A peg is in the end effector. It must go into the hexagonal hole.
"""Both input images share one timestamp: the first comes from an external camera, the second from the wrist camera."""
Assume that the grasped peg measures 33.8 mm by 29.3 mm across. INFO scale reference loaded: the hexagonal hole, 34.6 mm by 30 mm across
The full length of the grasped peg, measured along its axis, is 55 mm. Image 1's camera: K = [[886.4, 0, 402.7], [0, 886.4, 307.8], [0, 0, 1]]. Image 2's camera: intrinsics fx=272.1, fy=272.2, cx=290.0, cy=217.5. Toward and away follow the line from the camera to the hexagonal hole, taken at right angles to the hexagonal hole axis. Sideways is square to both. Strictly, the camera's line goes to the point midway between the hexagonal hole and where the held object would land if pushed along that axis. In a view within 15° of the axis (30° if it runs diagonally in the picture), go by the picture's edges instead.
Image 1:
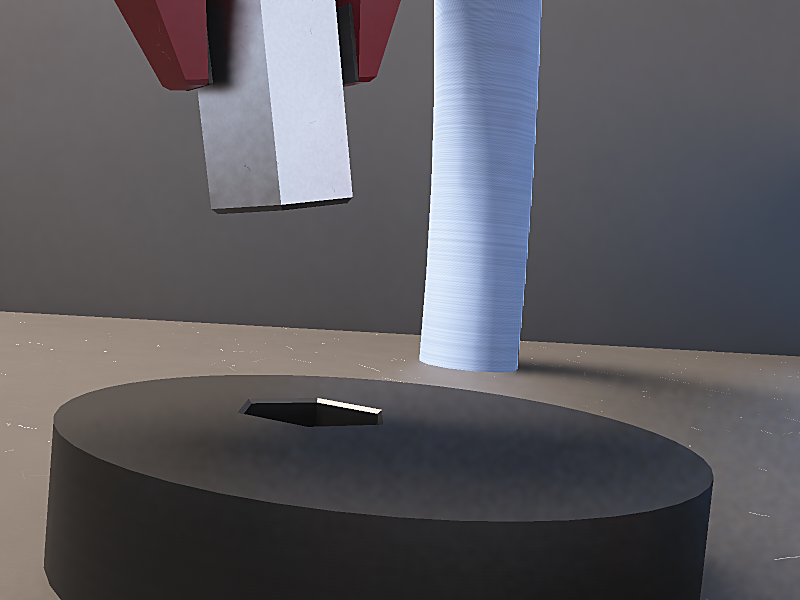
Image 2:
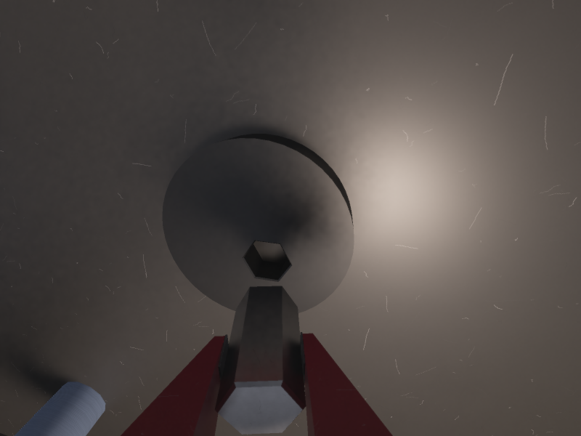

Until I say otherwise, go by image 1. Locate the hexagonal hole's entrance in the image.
(313, 411)

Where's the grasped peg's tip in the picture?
(284, 207)

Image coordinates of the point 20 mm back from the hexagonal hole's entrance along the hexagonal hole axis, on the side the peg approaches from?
(320, 324)

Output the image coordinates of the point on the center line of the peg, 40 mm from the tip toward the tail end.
(264, 16)

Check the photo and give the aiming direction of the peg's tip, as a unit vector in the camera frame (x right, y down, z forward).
[0.08, 0.98, 0.16]

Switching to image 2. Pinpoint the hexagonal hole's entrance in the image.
(266, 261)

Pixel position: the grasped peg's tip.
(267, 306)

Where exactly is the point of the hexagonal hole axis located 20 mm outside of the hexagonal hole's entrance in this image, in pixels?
(259, 277)

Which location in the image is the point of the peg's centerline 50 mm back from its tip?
(261, 396)

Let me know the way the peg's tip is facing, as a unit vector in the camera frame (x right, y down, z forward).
[-0.03, -0.40, 0.92]

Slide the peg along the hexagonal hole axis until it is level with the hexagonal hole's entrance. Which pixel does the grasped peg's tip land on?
(282, 263)

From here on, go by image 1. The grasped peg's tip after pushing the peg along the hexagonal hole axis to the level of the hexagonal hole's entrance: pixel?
(267, 412)

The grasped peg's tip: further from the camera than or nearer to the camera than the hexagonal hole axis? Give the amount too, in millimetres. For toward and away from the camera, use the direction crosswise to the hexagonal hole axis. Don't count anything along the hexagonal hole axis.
nearer, 6 mm

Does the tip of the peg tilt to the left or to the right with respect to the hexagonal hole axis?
right

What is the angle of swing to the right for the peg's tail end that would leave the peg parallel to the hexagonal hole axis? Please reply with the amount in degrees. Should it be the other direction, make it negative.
10

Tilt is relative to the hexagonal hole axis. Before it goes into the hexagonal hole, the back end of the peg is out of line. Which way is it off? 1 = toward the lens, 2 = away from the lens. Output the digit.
1

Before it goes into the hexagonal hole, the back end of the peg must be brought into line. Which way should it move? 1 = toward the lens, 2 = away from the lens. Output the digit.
2

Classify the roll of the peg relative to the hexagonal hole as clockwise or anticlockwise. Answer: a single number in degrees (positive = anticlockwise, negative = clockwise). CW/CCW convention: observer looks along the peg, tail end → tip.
4
